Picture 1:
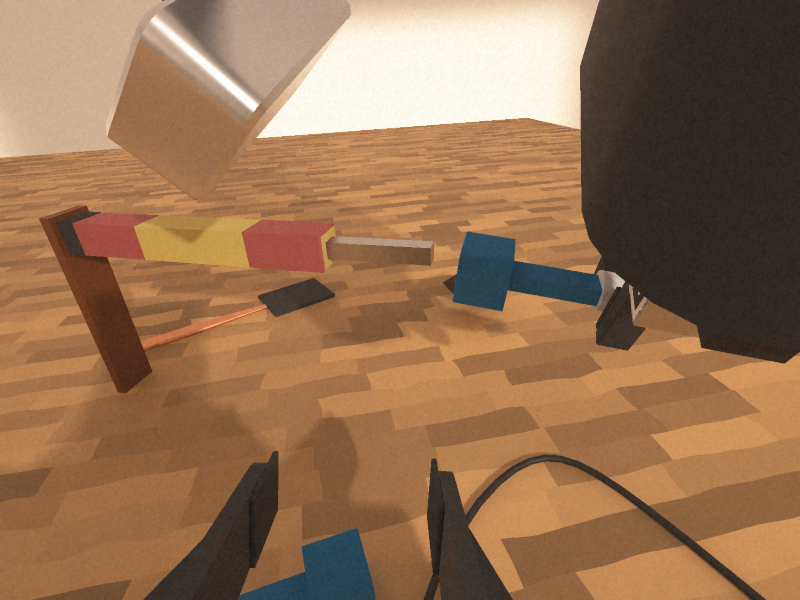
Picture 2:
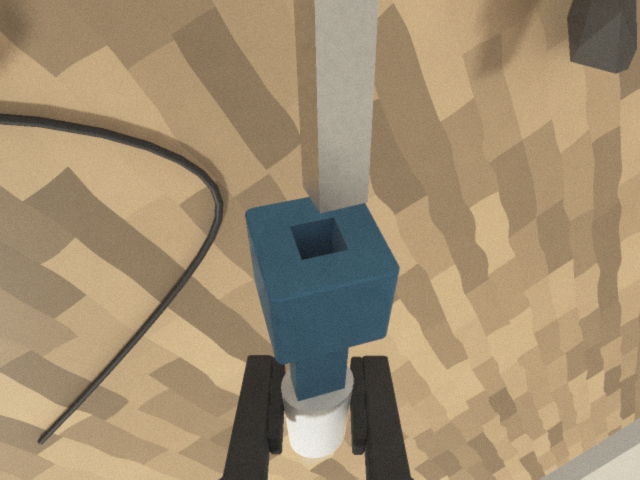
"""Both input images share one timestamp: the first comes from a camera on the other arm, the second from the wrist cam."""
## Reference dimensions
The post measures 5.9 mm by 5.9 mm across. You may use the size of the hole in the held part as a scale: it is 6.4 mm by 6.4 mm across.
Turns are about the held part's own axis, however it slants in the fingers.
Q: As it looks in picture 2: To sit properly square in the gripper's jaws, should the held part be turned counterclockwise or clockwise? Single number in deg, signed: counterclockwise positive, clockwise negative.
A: -17
